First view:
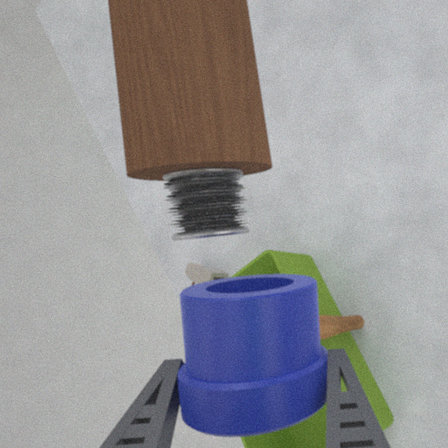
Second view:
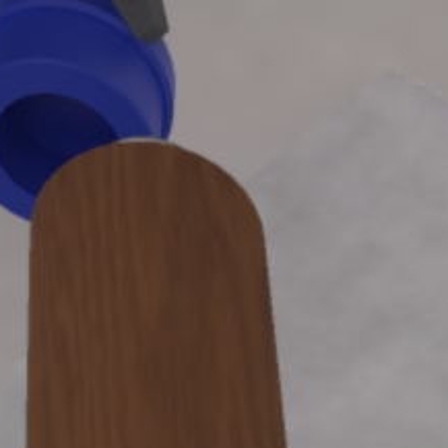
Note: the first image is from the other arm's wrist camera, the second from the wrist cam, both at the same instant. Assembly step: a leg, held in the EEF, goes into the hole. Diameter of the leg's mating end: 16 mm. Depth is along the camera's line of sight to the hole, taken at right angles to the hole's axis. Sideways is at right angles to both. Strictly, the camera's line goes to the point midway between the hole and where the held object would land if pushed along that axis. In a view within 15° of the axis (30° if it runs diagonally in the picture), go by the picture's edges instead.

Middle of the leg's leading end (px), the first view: [212, 236]

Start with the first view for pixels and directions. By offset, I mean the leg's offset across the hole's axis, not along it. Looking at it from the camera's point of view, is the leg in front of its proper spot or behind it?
behind

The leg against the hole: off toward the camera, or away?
away
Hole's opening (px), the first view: [250, 284]
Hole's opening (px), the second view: [59, 151]
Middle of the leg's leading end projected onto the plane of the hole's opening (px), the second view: [152, 153]
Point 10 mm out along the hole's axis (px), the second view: [50, 190]
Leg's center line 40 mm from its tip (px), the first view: [186, 41]

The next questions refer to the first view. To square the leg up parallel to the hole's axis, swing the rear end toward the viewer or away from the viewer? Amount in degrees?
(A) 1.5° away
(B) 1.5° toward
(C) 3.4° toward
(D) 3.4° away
C

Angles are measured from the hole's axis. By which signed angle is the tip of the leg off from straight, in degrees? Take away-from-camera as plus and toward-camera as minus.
-3.4°

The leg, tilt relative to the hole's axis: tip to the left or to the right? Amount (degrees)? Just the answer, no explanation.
Right, 2.9°
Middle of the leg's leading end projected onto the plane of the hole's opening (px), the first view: [215, 280]
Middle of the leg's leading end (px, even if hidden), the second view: [148, 188]

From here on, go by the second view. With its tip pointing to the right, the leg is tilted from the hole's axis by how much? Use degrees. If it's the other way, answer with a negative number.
-4.1

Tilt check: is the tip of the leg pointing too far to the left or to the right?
left
